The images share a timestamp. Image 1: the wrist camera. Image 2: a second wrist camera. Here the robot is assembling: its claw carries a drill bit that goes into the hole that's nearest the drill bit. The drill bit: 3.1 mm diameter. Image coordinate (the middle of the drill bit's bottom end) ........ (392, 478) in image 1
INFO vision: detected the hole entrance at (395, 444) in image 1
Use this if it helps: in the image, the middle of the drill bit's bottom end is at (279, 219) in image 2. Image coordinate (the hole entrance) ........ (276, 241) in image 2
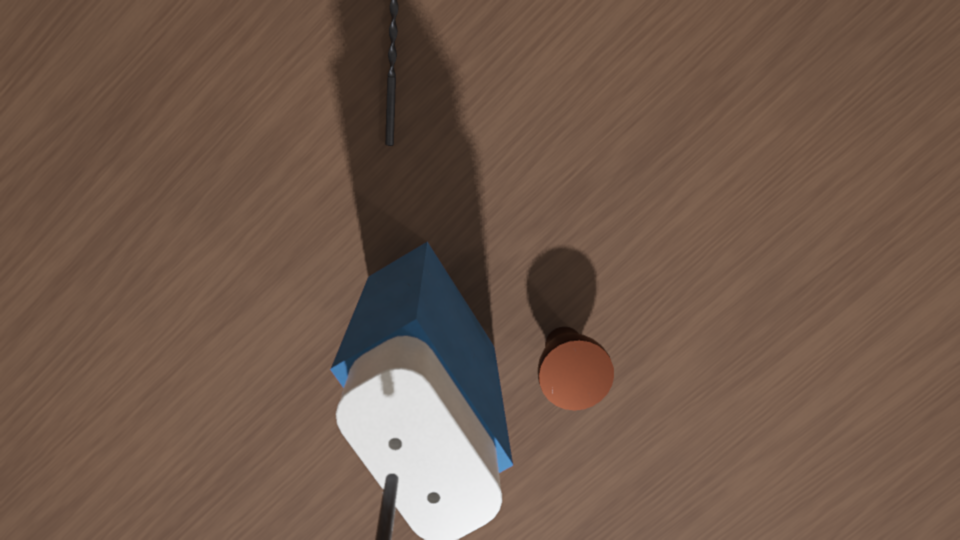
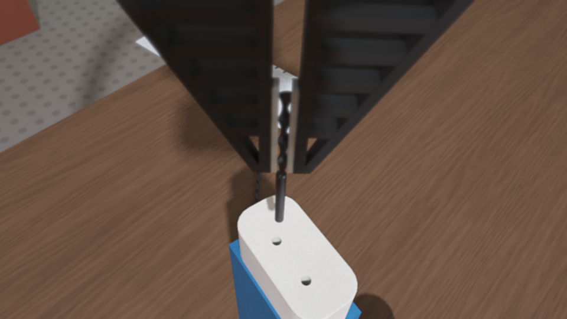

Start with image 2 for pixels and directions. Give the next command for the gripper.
It's lined up and straight, so slide it straight in.
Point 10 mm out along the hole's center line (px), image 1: (391, 466)
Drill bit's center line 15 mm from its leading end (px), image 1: (386, 519)
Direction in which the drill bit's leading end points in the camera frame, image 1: [-0.04, -0.27, 0.96]
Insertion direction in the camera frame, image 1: [-0.04, -0.27, 0.96]
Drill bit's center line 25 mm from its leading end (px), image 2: (281, 171)
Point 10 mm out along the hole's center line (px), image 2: (277, 226)
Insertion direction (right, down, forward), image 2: [-0.03, 0.64, 0.77]
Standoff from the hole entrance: 0.015 m
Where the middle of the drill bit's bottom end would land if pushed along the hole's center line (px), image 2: (278, 241)
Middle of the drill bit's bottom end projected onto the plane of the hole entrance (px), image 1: (397, 444)
